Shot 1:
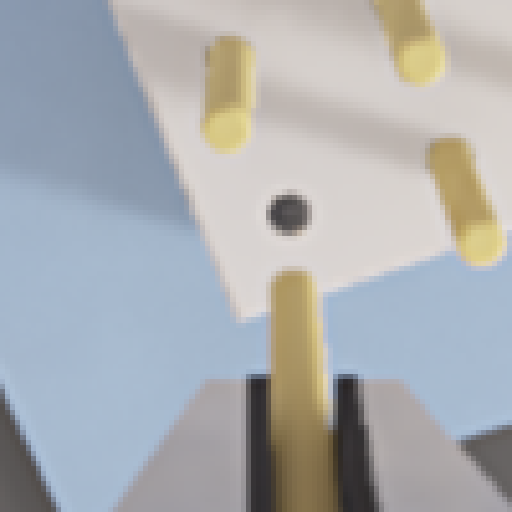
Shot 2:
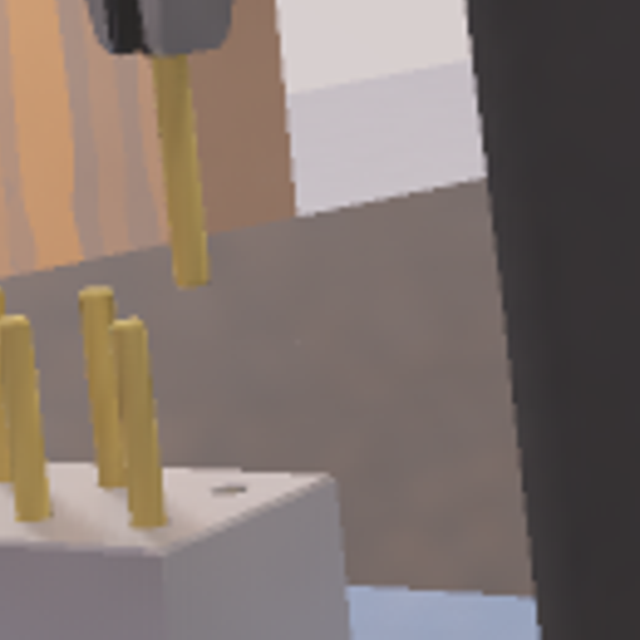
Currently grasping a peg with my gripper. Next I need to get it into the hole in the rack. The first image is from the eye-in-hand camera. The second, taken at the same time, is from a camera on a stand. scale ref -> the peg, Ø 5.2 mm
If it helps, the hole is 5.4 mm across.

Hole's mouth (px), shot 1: [288, 214]
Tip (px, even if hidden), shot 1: [293, 288]
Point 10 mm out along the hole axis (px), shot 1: [290, 243]
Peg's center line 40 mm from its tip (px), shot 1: [303, 476]
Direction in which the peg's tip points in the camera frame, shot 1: [0.00, -0.38, 0.92]
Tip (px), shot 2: [193, 285]
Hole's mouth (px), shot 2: [229, 489]
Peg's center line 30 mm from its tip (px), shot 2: [171, 76]
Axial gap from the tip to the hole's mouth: 30.7 mm
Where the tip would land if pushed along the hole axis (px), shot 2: [214, 494]
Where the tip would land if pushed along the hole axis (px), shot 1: [287, 192]
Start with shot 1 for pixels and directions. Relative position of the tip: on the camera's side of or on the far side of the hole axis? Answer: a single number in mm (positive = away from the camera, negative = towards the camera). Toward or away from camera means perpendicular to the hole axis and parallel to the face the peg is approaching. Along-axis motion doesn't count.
-2.8
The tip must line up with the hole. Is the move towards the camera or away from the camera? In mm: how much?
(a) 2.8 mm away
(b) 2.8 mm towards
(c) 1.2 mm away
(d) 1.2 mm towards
a
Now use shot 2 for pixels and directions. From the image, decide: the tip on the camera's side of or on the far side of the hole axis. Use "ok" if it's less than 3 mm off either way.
ok
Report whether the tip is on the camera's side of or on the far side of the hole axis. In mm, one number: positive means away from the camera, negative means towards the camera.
-1.7
